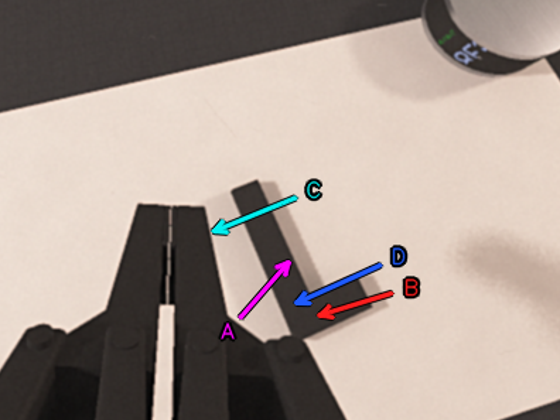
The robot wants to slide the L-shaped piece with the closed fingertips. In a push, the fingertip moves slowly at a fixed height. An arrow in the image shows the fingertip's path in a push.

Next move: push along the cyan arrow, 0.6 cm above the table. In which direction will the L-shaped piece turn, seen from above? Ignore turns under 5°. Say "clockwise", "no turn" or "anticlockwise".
anticlockwise
